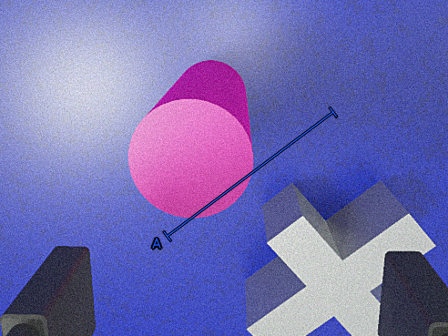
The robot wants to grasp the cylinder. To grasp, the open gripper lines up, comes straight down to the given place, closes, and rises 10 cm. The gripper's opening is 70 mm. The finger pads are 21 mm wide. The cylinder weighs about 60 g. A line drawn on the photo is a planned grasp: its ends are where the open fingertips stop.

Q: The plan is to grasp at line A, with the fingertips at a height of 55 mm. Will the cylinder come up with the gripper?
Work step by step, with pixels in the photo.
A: Open fingertips: (167, 236) and (333, 112)
Way in: clear.
The fingers overlap it by 34 mm from their tips.
They meet a corner or a slope.
That's too steep for friction to hold.
Answer: No
